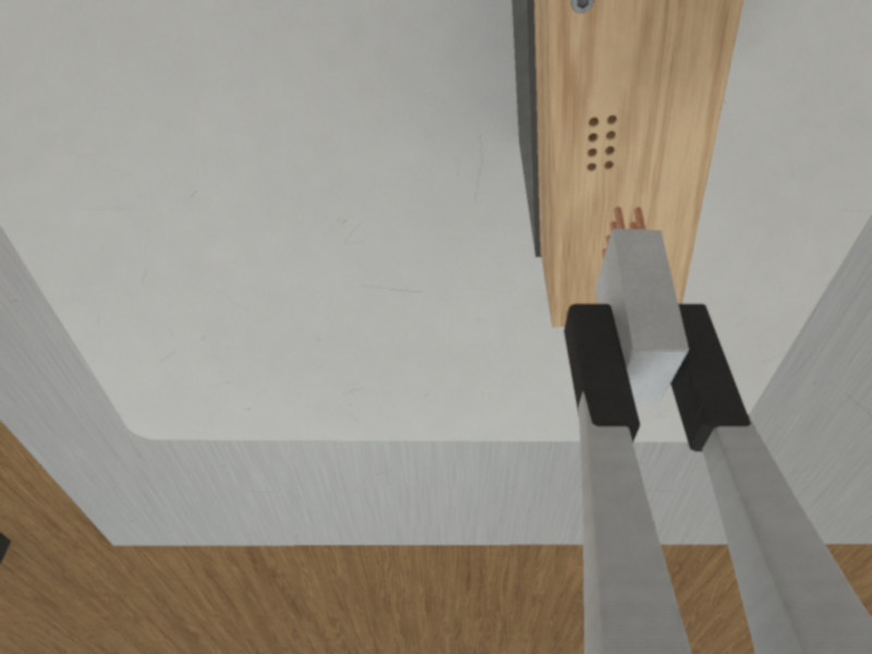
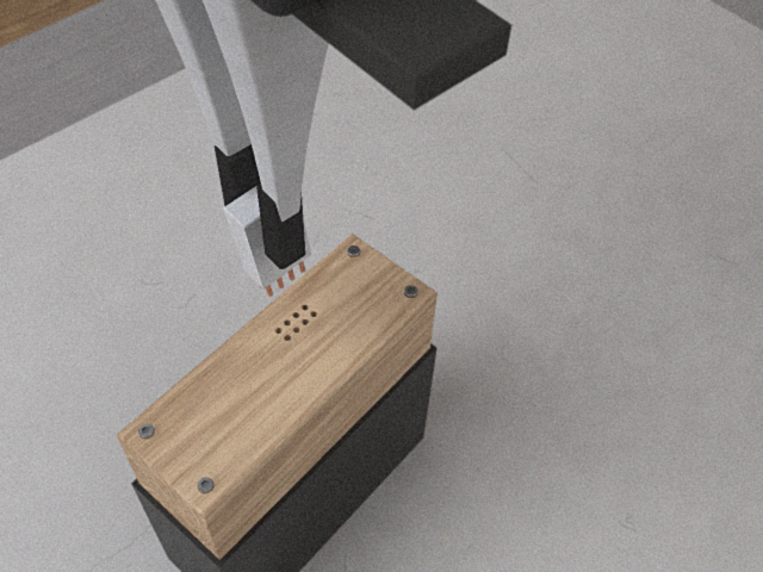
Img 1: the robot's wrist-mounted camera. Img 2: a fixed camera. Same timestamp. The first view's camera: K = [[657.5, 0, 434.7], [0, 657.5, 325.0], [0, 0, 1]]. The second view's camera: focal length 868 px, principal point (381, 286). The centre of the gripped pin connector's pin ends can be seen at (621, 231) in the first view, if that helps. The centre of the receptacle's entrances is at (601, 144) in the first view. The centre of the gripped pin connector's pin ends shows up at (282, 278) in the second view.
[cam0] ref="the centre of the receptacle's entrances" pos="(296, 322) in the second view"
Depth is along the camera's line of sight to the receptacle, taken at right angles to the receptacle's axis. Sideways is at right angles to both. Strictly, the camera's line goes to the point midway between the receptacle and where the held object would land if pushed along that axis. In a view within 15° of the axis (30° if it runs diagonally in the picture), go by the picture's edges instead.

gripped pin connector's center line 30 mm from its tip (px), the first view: (646, 370)
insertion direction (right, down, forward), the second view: [-0.03, 0.59, 0.80]
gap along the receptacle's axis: 23.3 mm
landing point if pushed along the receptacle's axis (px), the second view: (287, 328)
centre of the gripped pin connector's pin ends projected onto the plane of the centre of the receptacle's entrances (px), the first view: (600, 158)

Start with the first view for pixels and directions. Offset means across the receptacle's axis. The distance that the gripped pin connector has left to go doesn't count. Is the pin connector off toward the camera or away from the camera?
away from the camera

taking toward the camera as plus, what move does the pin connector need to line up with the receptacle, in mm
+3.1 mm

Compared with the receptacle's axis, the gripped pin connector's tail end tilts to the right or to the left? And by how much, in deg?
left, 4°

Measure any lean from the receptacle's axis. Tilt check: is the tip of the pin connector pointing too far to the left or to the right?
right

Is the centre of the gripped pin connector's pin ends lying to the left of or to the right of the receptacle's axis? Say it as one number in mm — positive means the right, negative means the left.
-1.0

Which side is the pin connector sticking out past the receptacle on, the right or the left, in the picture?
left

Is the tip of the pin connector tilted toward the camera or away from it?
toward

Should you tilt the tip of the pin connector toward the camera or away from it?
away

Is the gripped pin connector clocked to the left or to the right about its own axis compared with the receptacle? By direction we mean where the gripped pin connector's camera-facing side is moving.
right

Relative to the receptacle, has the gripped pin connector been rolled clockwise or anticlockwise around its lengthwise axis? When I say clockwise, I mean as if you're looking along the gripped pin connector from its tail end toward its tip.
clockwise

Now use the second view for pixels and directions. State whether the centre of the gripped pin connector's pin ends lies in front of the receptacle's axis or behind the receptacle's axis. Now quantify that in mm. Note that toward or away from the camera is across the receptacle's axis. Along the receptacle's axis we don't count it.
in front, 2.0 mm

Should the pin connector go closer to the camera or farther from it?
Farther

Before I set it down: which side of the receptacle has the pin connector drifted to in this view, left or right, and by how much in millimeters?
Left, 2.5 millimeters
